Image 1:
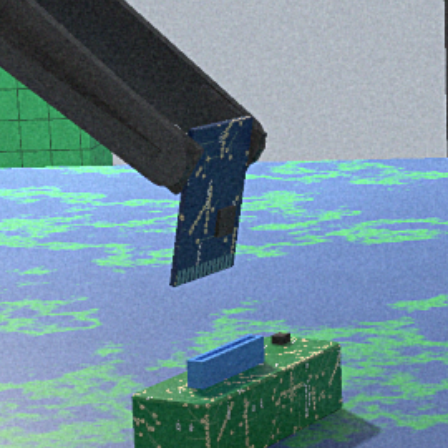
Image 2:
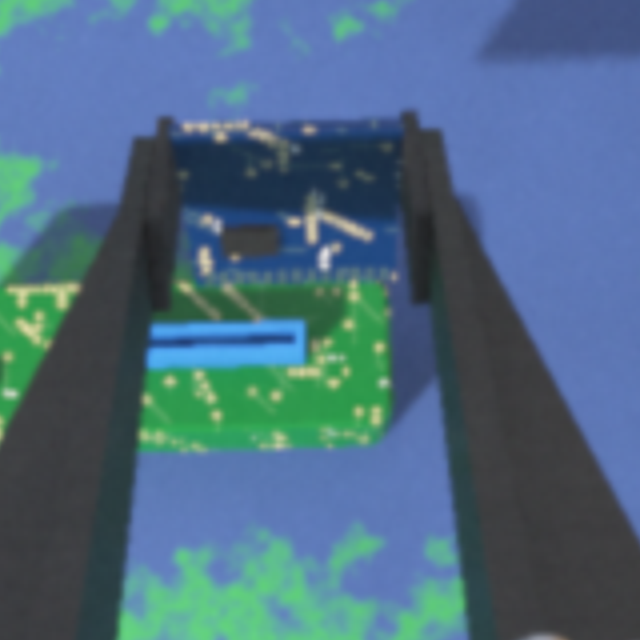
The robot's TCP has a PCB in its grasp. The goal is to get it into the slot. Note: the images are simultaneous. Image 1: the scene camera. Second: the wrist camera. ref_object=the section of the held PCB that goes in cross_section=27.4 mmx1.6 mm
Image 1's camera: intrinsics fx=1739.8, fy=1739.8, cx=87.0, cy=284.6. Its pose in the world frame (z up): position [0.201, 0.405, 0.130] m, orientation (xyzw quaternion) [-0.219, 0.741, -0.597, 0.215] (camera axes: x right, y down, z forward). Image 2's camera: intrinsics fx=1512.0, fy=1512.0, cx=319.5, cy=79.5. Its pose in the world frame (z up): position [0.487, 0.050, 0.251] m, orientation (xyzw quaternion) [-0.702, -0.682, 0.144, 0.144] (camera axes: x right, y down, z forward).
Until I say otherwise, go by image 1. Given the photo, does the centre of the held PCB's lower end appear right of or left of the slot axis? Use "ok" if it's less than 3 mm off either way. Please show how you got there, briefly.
Leading end at x=202, y=276, slot at x=226, y=347
Gap along the axis ≈ 21.7 mm
Pushed straight in, it lands at x=206, y=361
Its miss has a component of 20.7 px left
Scale that way ≈ 3.95 px/mm
Offset = 20.7 / 3.95 = 5.2 mm
=> left
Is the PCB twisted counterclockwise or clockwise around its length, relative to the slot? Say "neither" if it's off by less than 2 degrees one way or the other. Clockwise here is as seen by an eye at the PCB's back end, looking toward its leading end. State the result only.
neither
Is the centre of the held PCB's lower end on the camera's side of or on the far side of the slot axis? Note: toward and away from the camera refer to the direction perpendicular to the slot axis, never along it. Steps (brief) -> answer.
Image 1: leading end at x=202, y=276, slot at x=226, y=347
Image 2: leading end at x=295, y=278, slot at x=203, y=339
Let g be the gap along the axis, d the offset away from image 1's camera, and s the offset to the right in image 1
s ≈ -5.2 mm
In image 1 it looks 17.9 mm out along the axis: 0.97 g + 0.23 d = 17.9
In image 2 it looks 14.7 mm across the axis (right is positive): -0.97 d - 0.25 s = 14.7
Solving: g = 21.7 mm, d = -13.8 mm
=> camera's side
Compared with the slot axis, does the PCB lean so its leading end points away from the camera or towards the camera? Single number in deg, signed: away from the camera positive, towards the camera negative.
+6
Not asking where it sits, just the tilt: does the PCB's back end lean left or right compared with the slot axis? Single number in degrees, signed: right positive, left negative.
+10
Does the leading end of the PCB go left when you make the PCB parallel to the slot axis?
no
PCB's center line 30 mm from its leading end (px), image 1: x=217, y=158
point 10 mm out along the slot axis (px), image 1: x=224, y=309
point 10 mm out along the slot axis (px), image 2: x=197, y=323
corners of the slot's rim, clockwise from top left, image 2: x=110, y=335, x=295, y=330, x=295, y=344, x=110, y=349
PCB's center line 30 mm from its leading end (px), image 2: x=289, y=165
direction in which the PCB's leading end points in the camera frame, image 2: [0.01, 0.57, 0.82]
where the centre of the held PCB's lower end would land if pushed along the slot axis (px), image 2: x=298, y=318
